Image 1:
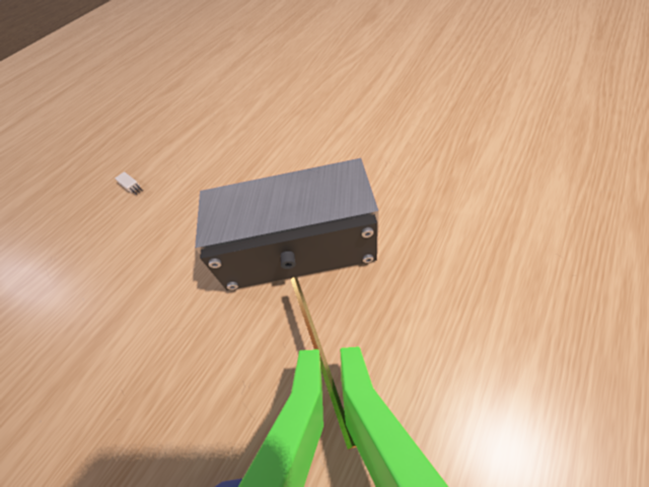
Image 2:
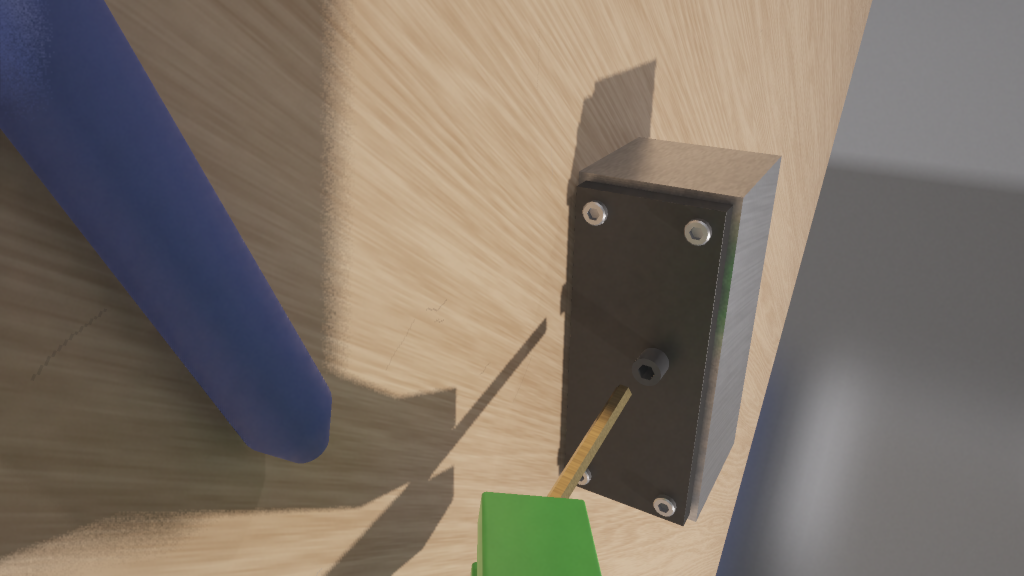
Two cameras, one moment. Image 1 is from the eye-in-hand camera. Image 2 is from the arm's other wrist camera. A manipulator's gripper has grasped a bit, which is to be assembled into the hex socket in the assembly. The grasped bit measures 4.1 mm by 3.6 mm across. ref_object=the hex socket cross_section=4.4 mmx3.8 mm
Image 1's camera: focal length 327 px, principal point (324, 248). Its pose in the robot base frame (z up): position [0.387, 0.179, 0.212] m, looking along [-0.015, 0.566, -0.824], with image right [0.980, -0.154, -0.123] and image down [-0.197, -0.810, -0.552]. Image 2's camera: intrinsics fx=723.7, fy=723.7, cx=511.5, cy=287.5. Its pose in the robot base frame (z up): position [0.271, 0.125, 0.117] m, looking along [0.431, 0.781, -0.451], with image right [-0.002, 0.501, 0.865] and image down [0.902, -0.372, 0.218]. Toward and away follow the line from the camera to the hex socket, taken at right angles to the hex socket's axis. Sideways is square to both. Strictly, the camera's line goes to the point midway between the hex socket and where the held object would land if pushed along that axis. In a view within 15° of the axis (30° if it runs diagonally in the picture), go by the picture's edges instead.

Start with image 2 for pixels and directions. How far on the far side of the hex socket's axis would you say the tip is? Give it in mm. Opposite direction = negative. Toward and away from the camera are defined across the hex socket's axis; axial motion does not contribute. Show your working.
Image 2: tip at (624, 390), hex socket at (646, 372)
Image 1: tip at (294, 279), hex socket at (288, 265)
Let g be the gap along the axis, d the offset away from image 2's camera, and s the offset to the right in image 2
s ≈ -1.5 mm
In image 2 it looks 6.6 mm out along the axis: 0.58 g + 0.81 d + 0.01 s = 6.6
In image 1 it looks 7.4 mm out along the axis: 0.84 g + 0.16 d - 0.51 s = 7.4
Solving: g = 7.3 mm, d = 2.9 mm
Answer: 2.9
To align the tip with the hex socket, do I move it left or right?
right
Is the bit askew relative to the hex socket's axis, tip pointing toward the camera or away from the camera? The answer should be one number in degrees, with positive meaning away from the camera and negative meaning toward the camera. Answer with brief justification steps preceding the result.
Tip at (624, 390)
30 mm back along its center line: (568, 480)
If it were straight, that would be at (568, 461)
The difference has a component of 17.0 px away from the camera
At about 3.43 px/mm, that's 17.0 / 3.43 = 5.0 mm
Its back end leans asin(5.0 / 30) = 10° that way, so its tip points toward the camera
Answer: -10
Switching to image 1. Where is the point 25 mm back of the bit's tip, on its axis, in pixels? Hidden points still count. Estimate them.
(309, 322)
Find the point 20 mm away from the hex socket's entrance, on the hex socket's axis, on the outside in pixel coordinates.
(292, 300)
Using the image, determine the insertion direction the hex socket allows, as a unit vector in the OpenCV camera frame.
[-0.15, -0.81, 0.57]
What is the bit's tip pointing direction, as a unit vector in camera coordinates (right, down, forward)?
[-0.33, -0.76, 0.56]
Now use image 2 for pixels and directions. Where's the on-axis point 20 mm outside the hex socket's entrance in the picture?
(613, 414)
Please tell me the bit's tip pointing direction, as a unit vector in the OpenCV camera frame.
[0.50, -0.53, 0.69]
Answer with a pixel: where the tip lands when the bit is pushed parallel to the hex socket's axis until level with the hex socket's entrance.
(635, 375)
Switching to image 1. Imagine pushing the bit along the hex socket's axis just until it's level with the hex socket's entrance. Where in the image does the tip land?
(292, 266)
